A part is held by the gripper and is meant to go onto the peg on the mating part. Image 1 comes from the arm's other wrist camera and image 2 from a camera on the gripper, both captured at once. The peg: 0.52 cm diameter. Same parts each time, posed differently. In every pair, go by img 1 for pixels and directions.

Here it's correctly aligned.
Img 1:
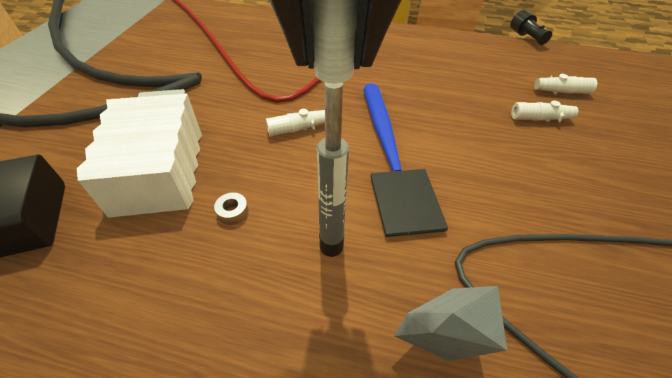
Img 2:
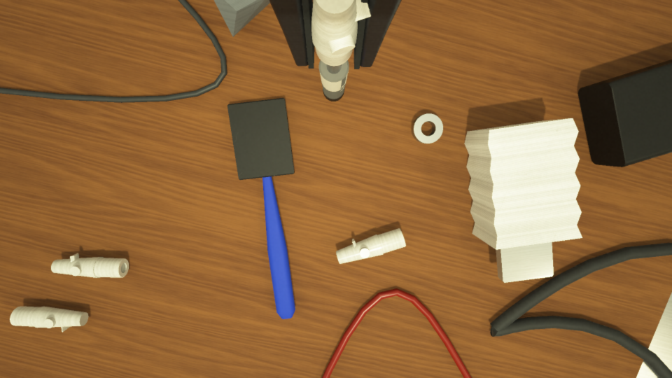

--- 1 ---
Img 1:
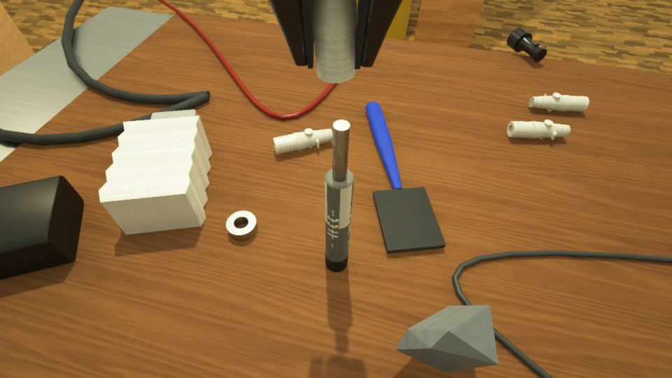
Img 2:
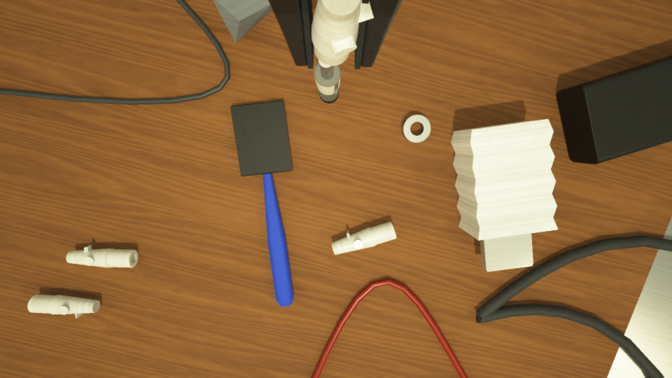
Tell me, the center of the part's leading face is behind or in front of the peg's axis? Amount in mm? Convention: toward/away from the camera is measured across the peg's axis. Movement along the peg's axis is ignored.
0.3 mm behind

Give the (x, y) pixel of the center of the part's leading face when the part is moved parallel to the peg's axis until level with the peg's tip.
(335, 124)

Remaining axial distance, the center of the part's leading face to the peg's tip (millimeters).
17.6 mm

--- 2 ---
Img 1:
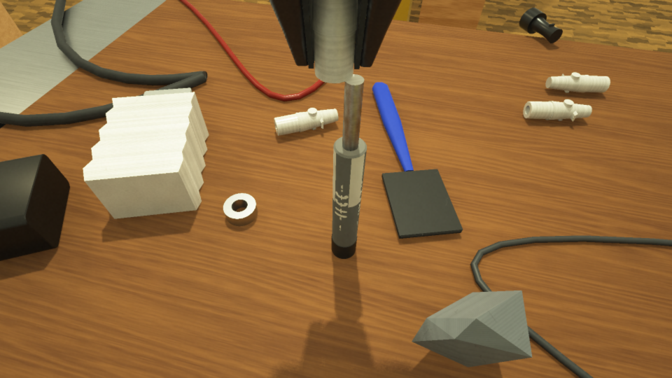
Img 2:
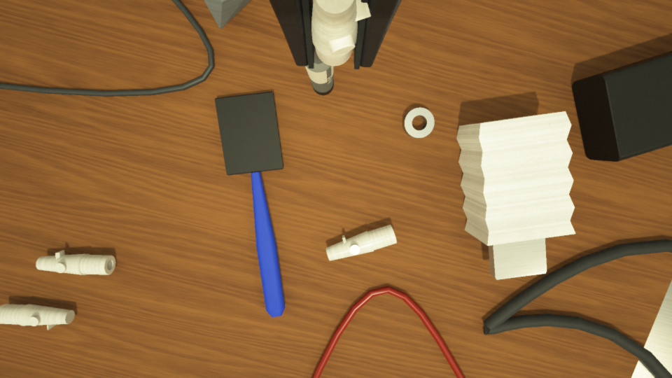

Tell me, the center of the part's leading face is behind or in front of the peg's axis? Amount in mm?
2.5 mm behind

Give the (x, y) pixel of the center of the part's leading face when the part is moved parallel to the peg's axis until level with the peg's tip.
(334, 73)

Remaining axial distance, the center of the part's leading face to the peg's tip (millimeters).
0.1 mm

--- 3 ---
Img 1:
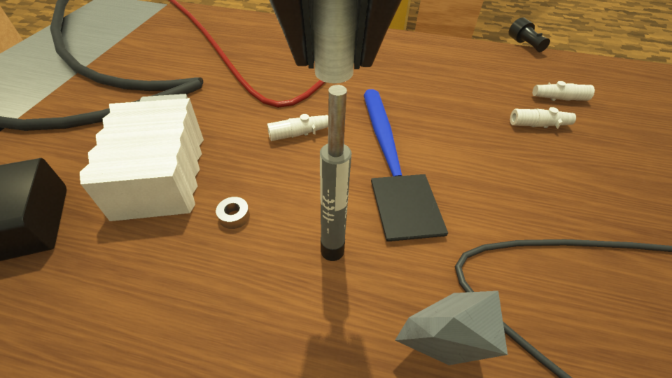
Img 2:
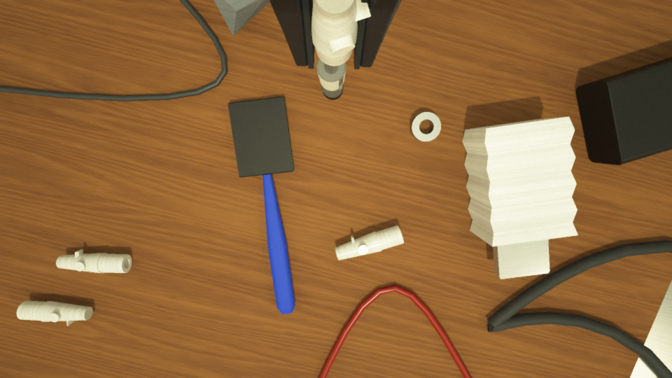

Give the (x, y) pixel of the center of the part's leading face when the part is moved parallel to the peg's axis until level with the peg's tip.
(333, 90)

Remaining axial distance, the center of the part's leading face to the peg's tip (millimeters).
5.3 mm

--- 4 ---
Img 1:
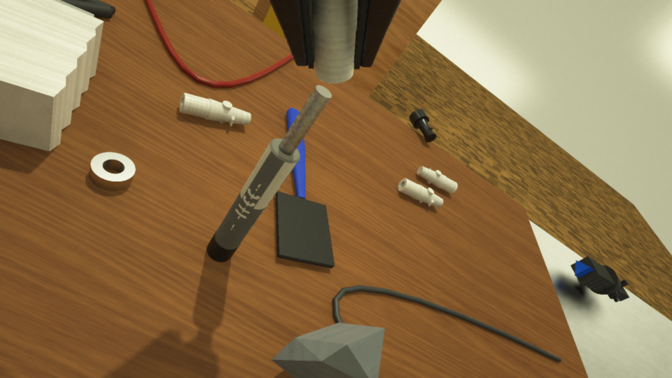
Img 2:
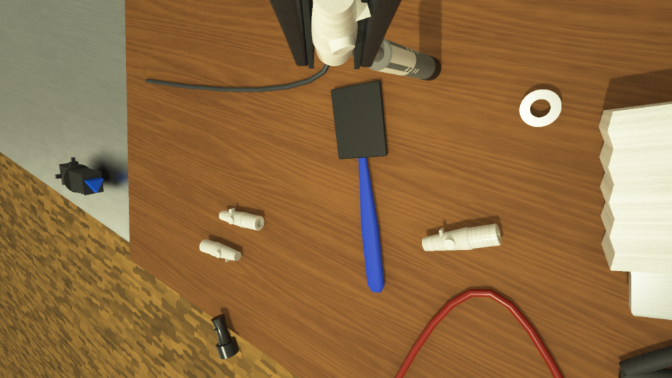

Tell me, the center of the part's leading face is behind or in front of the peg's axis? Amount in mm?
1.1 mm behind

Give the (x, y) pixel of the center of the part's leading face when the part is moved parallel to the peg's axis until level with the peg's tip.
(323, 89)

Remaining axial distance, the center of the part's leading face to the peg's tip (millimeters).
5.5 mm

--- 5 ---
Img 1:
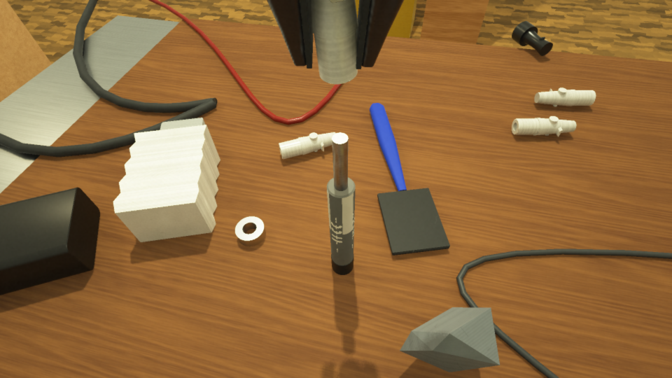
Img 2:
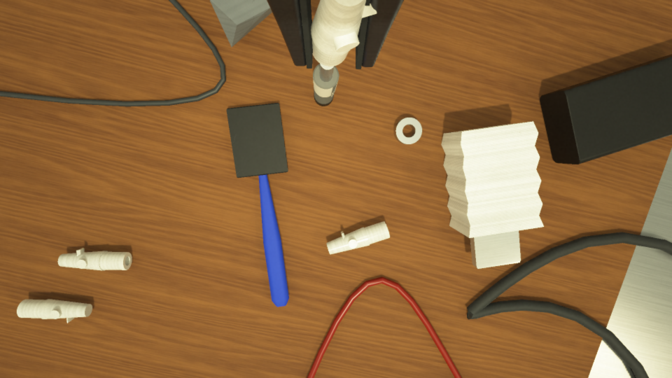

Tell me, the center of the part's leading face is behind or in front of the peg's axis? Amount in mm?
1.2 mm behind

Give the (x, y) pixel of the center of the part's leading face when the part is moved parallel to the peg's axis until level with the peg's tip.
(339, 135)

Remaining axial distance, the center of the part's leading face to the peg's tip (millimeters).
22.5 mm
